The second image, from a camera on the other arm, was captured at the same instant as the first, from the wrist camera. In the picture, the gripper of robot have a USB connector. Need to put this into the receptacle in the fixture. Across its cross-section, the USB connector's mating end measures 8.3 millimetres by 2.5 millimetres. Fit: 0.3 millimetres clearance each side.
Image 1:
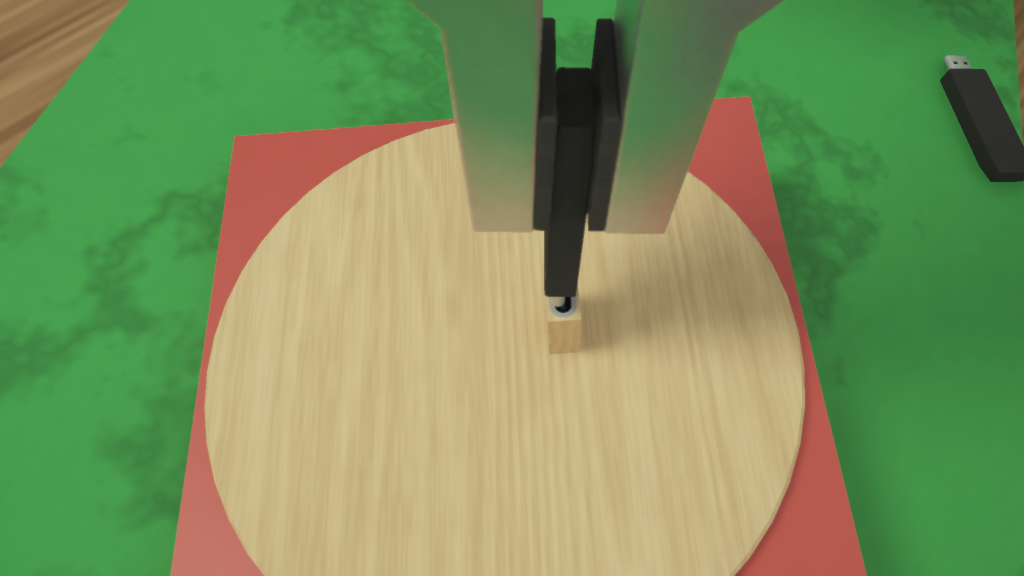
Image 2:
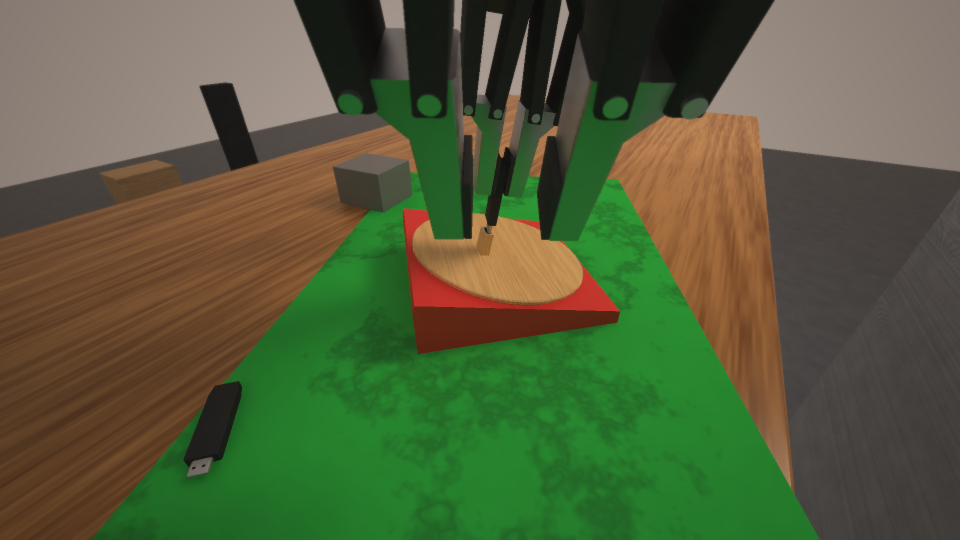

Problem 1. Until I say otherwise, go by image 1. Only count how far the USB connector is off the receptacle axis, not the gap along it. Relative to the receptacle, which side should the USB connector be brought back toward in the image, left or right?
Right

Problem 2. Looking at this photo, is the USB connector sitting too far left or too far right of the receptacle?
It's sitting too far left.

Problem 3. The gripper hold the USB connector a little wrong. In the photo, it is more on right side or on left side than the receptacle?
Left side

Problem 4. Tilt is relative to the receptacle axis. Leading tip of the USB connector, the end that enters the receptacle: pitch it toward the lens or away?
Away

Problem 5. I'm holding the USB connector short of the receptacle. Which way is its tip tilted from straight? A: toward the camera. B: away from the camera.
A

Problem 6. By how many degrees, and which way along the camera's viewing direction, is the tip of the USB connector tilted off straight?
6° toward the camera

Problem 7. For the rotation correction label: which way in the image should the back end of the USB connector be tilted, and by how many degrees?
Left, 3°

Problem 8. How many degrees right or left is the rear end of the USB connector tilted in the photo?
3° right.

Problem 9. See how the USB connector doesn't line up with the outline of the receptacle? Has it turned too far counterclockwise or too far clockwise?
clockwise

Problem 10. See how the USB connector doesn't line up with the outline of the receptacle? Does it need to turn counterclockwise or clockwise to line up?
counterclockwise

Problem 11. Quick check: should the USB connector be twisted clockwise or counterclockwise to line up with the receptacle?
counterclockwise
